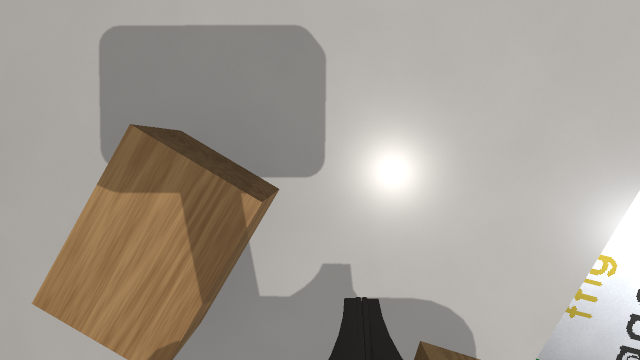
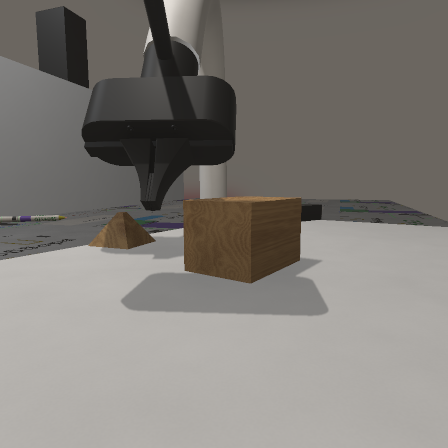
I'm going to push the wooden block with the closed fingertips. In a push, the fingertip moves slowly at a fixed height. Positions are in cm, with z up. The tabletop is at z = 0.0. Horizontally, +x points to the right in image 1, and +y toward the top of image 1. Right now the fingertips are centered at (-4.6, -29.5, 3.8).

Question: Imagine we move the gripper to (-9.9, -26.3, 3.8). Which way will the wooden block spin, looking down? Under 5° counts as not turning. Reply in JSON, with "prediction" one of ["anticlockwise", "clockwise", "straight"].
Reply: {"prediction": "anticlockwise"}
